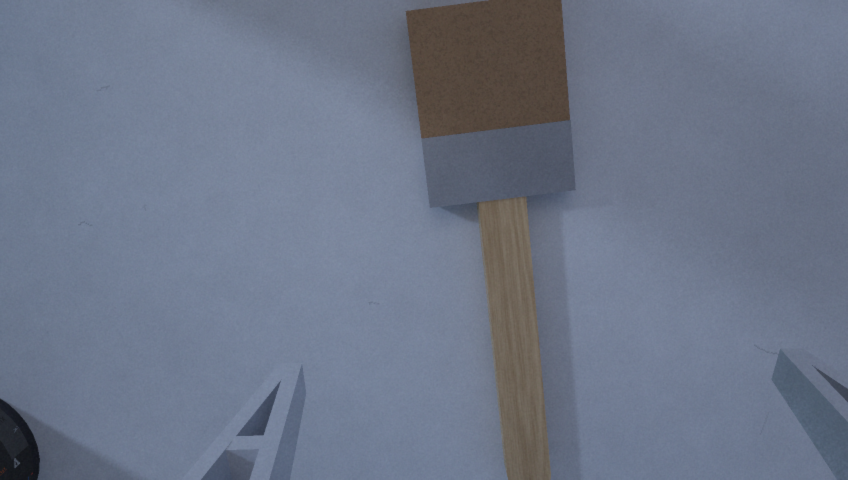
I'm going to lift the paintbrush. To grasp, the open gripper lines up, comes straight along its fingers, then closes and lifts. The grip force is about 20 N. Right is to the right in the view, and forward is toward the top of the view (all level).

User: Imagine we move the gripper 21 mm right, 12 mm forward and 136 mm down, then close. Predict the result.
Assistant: It's held firmly, and lifts cleanly.

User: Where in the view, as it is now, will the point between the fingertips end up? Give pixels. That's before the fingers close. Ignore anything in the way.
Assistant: [533, 194]

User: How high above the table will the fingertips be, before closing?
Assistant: 6 mm
